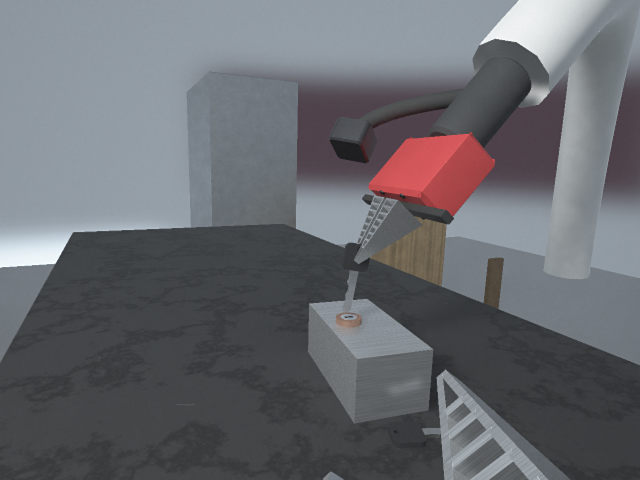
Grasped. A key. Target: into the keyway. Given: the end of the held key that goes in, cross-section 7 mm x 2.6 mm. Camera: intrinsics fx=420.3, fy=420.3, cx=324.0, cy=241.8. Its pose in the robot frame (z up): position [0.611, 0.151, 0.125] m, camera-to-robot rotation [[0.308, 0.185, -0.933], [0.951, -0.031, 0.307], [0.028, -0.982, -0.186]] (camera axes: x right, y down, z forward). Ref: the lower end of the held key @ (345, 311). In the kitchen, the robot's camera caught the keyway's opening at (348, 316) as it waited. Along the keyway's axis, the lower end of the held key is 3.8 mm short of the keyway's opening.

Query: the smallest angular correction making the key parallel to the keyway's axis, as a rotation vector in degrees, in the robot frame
[11, 2, 0]

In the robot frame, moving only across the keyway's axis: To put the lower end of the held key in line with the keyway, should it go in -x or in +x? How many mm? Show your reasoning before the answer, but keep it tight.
Move right ≈ 2.8 mm, along [0.37, 0.93, 0.00]
Move away from the camera ≈ -0.7 mm, along [-0.93, 0.37, 0.00]
x: 2.8 × 0.37 + -0.7 × -0.93 = 1.7 mm
Final answer: 1.7 mm +x

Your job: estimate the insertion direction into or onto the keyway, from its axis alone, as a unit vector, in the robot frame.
[0.00, 0.00, -1.00]
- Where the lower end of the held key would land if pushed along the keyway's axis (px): (345, 316)
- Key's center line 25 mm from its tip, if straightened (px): (346, 281)
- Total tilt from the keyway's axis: 11 degrees
